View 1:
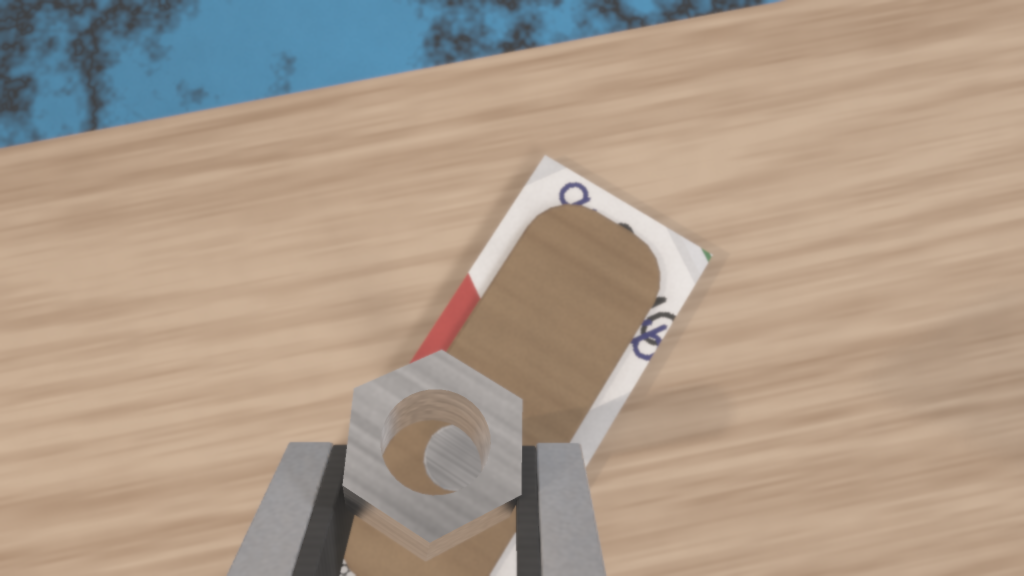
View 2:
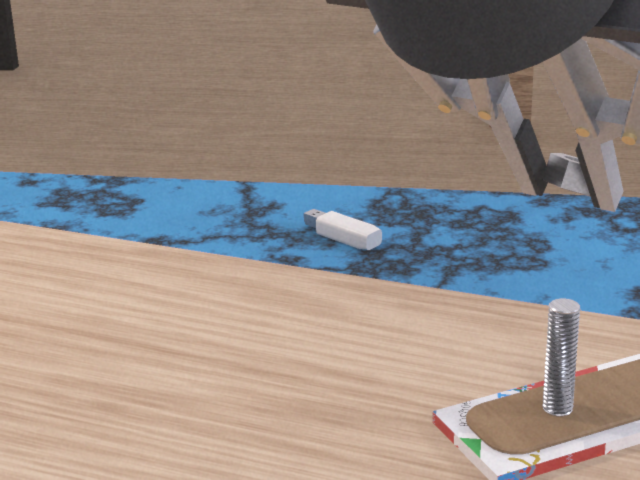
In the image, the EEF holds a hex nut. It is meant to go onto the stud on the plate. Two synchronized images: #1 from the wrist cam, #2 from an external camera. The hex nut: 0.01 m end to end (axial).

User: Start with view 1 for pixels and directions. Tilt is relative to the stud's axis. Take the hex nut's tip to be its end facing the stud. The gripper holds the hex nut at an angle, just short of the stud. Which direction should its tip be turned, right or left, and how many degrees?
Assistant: Right, 7.6 degrees
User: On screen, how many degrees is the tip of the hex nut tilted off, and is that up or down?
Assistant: 18.2°, down
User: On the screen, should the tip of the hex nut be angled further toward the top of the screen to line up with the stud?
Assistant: Yes
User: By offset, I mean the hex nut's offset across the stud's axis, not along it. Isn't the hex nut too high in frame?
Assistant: No
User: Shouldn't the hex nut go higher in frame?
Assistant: Yes
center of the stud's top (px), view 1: [456, 457]
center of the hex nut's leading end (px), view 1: [431, 467]
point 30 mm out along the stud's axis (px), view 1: [443, 460]
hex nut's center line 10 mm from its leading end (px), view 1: [435, 441]
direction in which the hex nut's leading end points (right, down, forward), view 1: [-0.13, 0.48, 0.87]
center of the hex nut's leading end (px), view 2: [571, 188]
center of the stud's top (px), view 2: [564, 305]
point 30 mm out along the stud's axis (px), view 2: [569, 232]
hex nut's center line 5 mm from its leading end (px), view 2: [576, 174]
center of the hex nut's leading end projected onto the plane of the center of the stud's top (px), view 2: [564, 305]
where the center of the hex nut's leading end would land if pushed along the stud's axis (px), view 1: [456, 461]
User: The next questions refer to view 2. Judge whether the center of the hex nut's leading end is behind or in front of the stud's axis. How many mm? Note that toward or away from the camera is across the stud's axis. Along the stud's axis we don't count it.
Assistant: in front, 1 mm
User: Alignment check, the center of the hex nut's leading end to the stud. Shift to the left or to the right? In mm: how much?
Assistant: 0 mm
